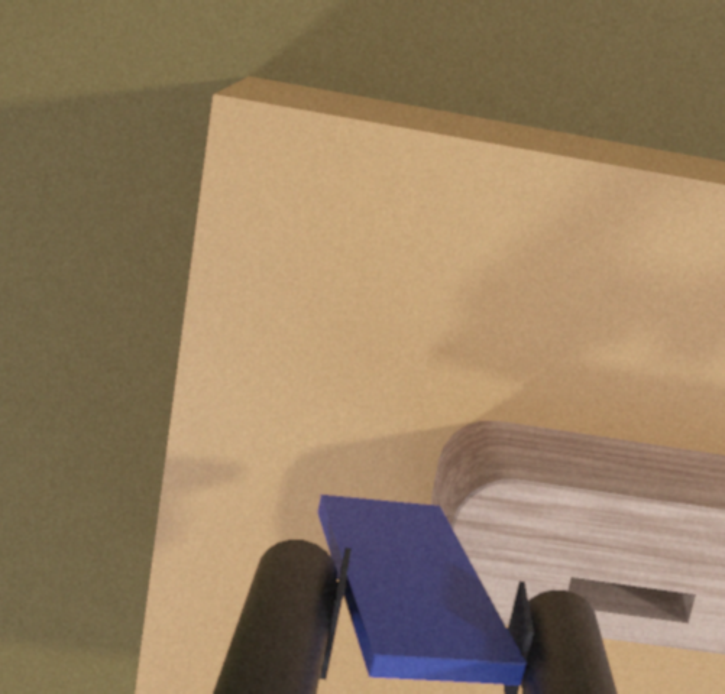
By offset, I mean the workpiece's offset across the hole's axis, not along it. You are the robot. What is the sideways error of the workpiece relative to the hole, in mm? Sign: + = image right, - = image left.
-34.5 mm

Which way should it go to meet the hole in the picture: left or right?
Right

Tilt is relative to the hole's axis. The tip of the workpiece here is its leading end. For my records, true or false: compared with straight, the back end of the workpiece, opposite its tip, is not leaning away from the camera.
False

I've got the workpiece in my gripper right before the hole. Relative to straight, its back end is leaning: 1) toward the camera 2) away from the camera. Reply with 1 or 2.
2

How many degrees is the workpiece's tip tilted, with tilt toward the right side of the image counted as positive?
-8.3°

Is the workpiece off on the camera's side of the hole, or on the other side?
the camera's side

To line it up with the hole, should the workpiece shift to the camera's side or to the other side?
the other side
